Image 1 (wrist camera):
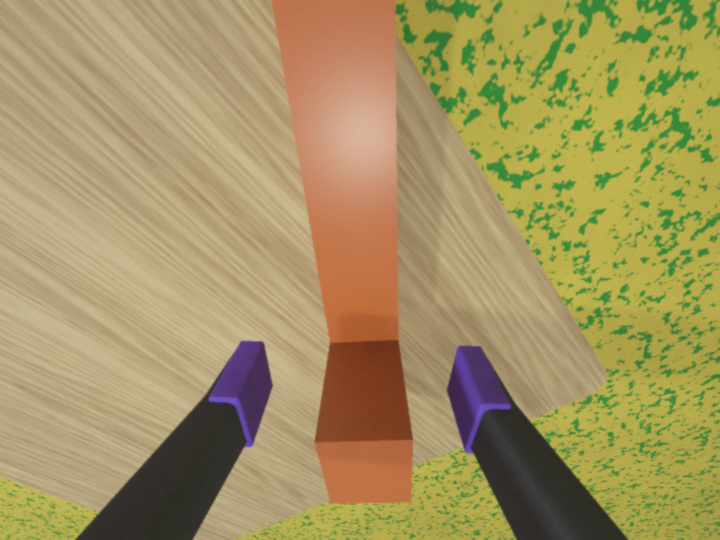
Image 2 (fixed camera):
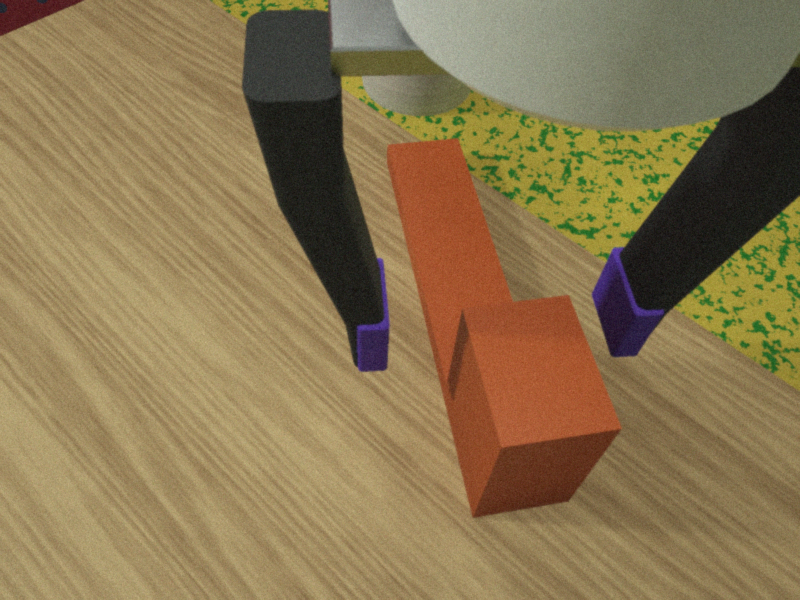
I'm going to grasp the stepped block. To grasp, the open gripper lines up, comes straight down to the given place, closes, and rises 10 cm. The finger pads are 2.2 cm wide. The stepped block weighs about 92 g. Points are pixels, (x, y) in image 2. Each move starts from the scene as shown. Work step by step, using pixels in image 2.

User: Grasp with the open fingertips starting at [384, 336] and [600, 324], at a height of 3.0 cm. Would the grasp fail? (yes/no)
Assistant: Way in: clear.
The fingers overlap it by 2.4 cm from their tips.
Width at the pads: 3.0 cm
Once gripped, the pads press on it head-on.
Weight: about 92 g
Center of mass: [491, 346], 0.7 cm horizontally from the middle of where it's gripped
The pads can hold that.
Answer: no

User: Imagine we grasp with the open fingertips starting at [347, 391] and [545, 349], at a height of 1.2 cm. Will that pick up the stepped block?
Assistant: Way in: clear.
The fingers overlap it by 4.1 cm from their tips.
Width at the pads: 3.1 cm
Once gripped, the pads press on it about 5° from head-on.
Weight: about 92 g
Center of mass: [491, 346], 0.8 cm horizontally from the middle of where it's gripped
The pads can hold that.
Answer: Yes

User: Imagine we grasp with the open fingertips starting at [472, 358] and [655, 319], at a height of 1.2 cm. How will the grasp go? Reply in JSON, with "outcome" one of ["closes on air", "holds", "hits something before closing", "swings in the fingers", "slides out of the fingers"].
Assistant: Way in: a finger hits the stepped block at [475, 321].
Answer: {"outcome": "hits something before closing"}

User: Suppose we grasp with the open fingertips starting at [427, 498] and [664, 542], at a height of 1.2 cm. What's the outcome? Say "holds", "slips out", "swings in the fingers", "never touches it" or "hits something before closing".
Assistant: Way in: clear.
The fingers overlap it by 4.1 cm from their tips.
They meet a corner or a slope.
That's too steep for friction to hold.
Answer: slips out
